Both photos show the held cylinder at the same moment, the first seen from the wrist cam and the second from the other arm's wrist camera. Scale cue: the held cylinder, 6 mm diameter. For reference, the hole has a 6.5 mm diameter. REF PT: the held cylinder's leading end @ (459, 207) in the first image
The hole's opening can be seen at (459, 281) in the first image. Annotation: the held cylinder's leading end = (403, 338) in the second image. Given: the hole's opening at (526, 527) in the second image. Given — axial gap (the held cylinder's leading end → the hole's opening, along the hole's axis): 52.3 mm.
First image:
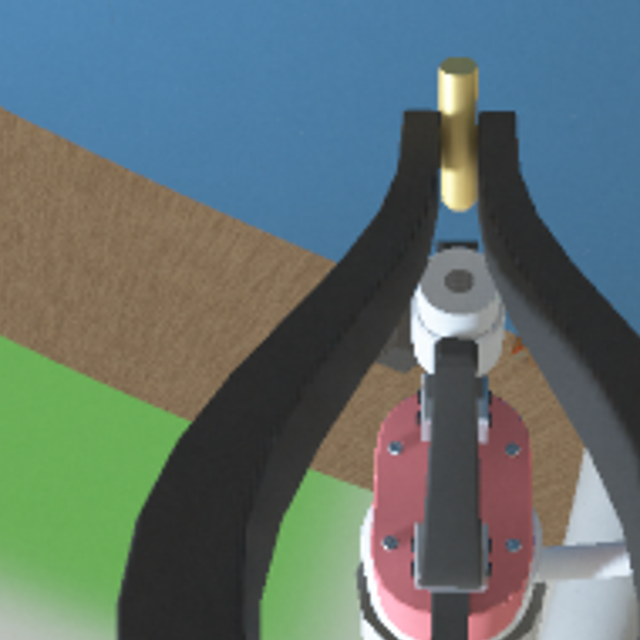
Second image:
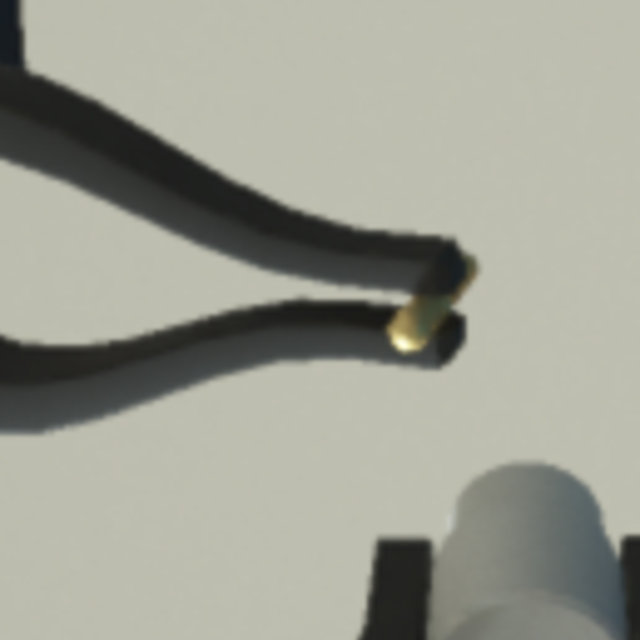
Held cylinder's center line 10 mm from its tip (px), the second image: (425, 311)
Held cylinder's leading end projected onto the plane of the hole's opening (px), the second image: (375, 530)

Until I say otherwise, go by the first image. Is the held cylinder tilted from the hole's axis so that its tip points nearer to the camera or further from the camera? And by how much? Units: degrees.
15° nearer
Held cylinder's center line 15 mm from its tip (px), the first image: (459, 135)
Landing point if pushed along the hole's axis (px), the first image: (456, 351)
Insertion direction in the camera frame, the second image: [-0.01, 0.40, -0.91]

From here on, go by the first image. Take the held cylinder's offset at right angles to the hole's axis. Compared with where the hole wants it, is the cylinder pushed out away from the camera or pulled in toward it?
Pulled in

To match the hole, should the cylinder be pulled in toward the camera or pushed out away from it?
Pushed out
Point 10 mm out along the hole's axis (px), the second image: (526, 484)
